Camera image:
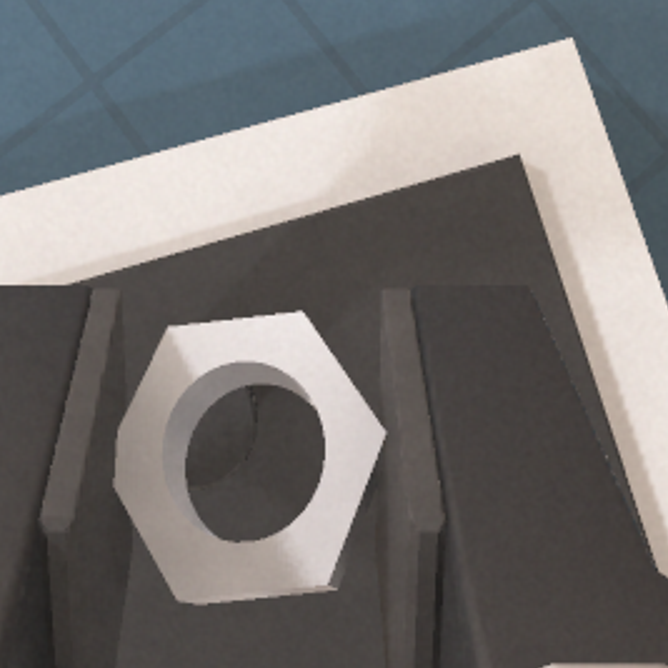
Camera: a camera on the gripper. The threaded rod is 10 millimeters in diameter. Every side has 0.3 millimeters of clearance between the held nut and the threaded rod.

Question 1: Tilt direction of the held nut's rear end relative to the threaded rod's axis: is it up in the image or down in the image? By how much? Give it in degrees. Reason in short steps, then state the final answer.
Leading end at [259, 464]
10 mm back along its center line: [239, 445]
If it were straight, that would be at [263, 485]
The difference has a component of 38.9 px up in the image
At about 17.59 px/mm, that's 38.9 / 17.59 = 2.2 mm
Its rear end leans asin(2.2 / 10) = 13° that way, so its leading end points down in the image
=> up, 13°
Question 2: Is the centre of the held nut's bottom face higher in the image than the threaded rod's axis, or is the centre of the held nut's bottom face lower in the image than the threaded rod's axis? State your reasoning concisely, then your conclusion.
Leading end at [259, 464], threaded rod at [193, 421]
Gap along the axis ≈ 8.4 mm
Pushed straight on, it lands at [257, 451]
Its miss has a component of 29.7 px down in the image
Scale that way ≈ 14.36 px/mm
Offset = 29.7 / 14.36 = 2.1 mm
=> lower
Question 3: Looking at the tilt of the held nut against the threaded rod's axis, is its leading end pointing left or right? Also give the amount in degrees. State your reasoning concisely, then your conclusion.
Leading end at [259, 464]
10 mm back along its center line: [239, 445]
If it were straight, that would be at [263, 485]
The difference has a component of 23.8 px left
At about 15.93 px/mm, that's 23.8 / 15.93 = 1.5 mm
Its rear end leans asin(1.5 / 10) = 9° that way, so its leading end points right
=> right, 9°
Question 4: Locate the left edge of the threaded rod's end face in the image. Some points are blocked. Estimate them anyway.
[130, 421]
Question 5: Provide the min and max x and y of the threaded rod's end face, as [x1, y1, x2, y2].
[130, 354, 255, 490]
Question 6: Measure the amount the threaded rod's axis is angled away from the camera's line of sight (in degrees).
5°
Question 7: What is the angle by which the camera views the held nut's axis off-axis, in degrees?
10°
